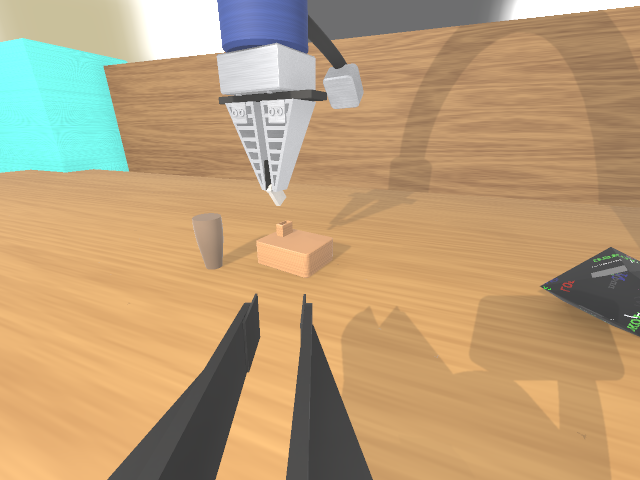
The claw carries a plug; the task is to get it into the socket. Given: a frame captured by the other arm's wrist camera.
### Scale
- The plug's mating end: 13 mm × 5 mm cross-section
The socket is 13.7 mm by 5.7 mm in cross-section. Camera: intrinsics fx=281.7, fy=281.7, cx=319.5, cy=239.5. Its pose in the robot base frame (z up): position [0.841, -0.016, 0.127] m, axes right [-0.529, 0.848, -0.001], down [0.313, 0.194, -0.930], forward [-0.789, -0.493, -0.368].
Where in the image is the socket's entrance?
(284, 222)

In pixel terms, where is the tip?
(281, 201)

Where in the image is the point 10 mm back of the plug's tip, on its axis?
(277, 194)

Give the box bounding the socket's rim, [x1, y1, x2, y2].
[277, 220, 290, 224]

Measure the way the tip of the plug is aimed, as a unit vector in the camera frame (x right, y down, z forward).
[0.32, 0.61, 0.73]

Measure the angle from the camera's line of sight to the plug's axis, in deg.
54

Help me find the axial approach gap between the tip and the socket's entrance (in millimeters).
22.3

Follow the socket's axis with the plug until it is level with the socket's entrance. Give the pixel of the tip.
(282, 222)

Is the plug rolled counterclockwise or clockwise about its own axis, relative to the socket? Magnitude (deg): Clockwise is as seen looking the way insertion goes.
Can't tell exactly from this view: probably between 7 degrees clockwise and 28 degrees counterclockwise. A closer look or another angle would help.

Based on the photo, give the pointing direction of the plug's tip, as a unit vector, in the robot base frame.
[-0.55, 0.03, -0.83]

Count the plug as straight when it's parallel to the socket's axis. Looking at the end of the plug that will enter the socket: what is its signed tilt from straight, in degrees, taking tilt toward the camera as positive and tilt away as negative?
-26°

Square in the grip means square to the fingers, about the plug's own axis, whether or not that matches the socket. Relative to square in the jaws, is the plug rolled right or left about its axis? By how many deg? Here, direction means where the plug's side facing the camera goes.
Hard to tell from this view: probably between 18 degrees left and 18 degrees right. A closer look or another angle would help.

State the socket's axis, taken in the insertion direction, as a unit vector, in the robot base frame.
[0.00, 0.00, -1.00]

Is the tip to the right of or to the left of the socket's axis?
left
